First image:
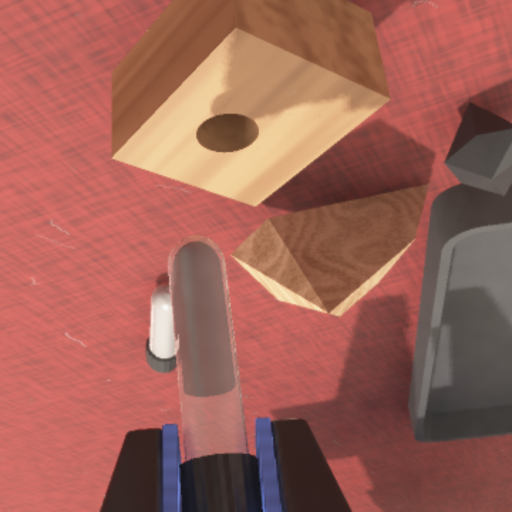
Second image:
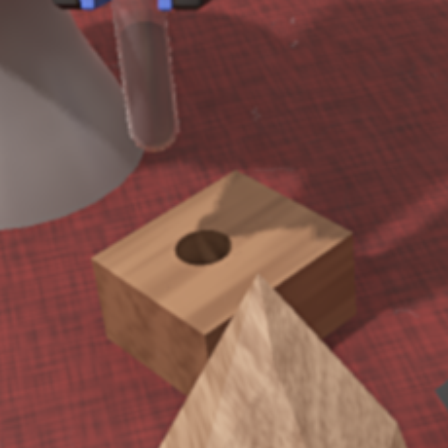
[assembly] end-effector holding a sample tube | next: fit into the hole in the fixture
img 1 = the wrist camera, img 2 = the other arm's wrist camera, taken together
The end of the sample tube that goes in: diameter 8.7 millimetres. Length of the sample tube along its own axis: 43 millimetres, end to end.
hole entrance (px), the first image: (227, 133)
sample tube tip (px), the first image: (193, 239)
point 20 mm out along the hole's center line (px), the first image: (236, 233)
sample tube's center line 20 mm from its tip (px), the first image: (207, 362)
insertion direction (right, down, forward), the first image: [-0.06, -0.83, 0.55]
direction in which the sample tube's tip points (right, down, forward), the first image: [-0.11, -0.86, 0.49]
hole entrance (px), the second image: (203, 247)
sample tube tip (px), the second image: (156, 145)
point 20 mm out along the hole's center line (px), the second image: (191, 158)
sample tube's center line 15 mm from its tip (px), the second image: (147, 76)
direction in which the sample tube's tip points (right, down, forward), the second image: [0.08, 0.76, 0.64]
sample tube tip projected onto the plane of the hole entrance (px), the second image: (170, 240)
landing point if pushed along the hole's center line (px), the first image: (187, 130)
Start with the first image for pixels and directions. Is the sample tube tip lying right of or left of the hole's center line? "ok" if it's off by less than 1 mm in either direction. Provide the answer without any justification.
left
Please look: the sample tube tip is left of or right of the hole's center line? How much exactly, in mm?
left, 6.8 mm
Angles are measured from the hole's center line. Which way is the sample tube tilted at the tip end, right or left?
Left
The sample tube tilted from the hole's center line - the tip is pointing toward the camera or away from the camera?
toward
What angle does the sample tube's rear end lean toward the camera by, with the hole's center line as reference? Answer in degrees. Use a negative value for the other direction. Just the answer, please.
-3.8
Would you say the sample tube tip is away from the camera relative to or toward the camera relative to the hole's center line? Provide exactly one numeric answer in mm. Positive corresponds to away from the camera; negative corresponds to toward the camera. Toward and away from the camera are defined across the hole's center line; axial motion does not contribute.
-1.7
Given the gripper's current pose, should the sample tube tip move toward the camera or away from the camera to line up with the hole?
away
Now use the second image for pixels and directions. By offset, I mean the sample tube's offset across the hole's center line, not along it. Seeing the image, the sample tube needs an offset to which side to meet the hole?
The right
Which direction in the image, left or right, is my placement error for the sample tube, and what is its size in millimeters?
Left, 6.0 mm
